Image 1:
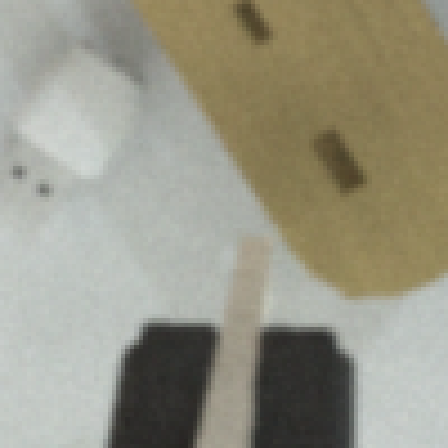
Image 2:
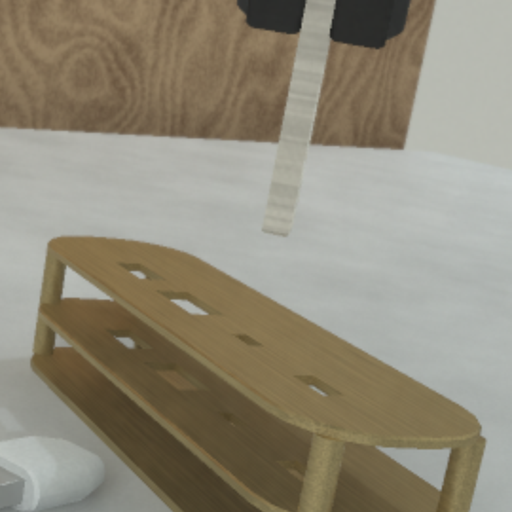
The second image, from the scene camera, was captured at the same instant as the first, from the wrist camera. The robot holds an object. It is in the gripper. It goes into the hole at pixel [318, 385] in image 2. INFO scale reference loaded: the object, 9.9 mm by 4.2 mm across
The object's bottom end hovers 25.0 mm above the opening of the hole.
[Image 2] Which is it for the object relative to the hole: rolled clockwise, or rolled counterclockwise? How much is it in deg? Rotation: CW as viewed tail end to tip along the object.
Clockwise, 33°
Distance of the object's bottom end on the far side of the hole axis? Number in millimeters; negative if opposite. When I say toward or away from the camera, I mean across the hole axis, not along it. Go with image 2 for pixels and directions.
-8.0
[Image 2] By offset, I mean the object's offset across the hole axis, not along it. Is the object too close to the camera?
Yes.
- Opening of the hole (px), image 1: (339, 162)
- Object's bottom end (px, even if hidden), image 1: (255, 271)
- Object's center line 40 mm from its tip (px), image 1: (233, 409)
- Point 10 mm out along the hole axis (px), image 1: (339, 181)
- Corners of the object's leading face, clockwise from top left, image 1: (245, 238), (268, 239), (266, 303), (243, 302)
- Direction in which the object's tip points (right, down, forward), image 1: [0.01, -0.13, 0.99]
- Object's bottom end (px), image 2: (277, 231)
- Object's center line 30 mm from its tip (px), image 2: (316, 33)
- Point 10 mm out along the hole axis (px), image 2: (330, 326)
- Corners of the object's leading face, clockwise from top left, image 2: (269, 225), (289, 229), (285, 237), (264, 233)
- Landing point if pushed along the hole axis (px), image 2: (247, 384)
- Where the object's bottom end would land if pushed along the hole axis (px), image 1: (265, 211)
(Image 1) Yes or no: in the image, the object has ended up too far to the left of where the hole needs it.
Yes
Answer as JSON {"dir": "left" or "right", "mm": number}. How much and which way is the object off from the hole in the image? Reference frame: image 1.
{"dir": "left", "mm": 10.6}
